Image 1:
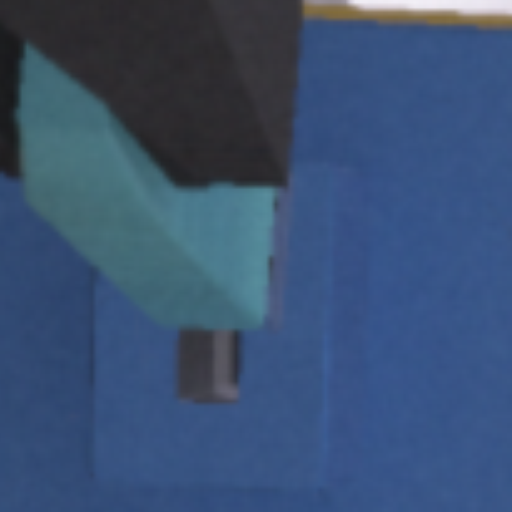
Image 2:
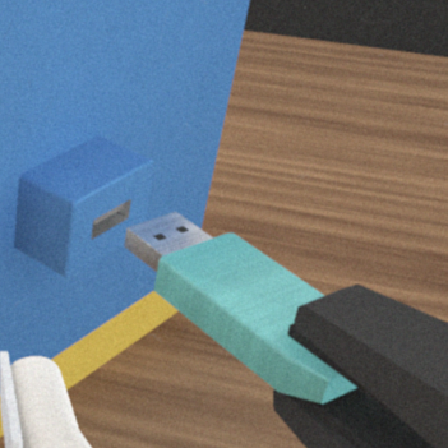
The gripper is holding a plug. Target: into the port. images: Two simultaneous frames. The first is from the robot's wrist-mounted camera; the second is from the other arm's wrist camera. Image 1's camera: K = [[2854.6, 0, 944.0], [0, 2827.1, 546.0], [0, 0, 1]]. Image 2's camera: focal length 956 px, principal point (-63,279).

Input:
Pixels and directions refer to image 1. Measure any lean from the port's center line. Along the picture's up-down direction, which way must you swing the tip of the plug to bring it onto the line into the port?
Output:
Upward
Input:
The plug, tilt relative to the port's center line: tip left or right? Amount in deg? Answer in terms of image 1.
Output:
left, 1 degree
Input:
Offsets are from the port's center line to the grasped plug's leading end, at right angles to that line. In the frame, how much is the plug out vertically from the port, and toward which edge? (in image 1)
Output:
5.4 mm, toward the top edge
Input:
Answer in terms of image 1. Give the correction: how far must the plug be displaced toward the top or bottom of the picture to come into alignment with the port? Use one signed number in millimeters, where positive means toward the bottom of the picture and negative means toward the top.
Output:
+5.4 mm
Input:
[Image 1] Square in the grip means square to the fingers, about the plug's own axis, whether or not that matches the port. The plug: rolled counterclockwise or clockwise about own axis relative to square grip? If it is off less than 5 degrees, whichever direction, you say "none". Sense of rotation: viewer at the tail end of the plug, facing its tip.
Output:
none
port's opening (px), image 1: (209,323)
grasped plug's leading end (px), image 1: (257,251)
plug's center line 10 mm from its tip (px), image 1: (226,214)
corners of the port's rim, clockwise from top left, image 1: (180,242), (243,245), (239,404), (176,401)
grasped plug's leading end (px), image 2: (149,228)
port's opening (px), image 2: (111,219)
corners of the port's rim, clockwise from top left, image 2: (93,220), (131,198), (128,218), (90,240)
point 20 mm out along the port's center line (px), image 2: (193,261)
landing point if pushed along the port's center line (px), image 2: (97,202)
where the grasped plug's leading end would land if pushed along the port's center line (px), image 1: (296,254)
